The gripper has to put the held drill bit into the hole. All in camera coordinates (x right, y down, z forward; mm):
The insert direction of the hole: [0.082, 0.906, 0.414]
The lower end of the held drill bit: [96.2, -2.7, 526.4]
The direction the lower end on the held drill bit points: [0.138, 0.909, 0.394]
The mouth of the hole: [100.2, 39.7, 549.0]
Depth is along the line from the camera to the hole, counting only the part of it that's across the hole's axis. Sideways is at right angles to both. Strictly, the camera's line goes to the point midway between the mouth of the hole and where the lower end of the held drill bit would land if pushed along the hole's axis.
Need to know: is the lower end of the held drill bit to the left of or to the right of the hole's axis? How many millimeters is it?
Right, 0.5 mm

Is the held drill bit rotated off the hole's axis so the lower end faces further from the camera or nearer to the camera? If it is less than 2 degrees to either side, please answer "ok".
ok

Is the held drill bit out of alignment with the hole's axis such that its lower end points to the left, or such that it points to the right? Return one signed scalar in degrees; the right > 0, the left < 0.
3

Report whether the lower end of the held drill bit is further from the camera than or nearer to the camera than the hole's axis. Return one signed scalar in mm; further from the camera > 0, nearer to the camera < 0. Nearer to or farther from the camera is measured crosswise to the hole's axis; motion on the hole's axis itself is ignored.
-2.9
